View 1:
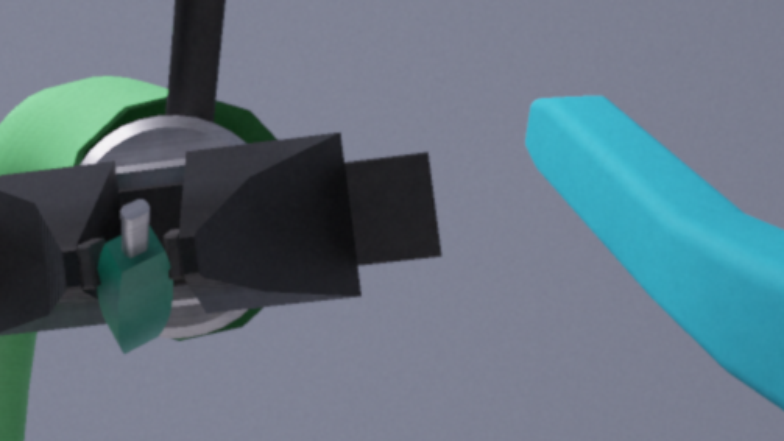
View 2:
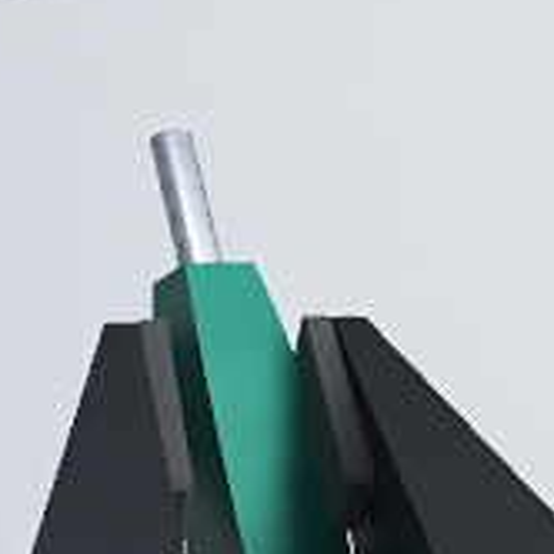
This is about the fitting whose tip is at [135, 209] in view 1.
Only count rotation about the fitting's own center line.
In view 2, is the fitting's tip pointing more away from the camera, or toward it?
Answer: away
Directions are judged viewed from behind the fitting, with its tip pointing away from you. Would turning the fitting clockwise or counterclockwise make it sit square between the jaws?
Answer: counterclockwise
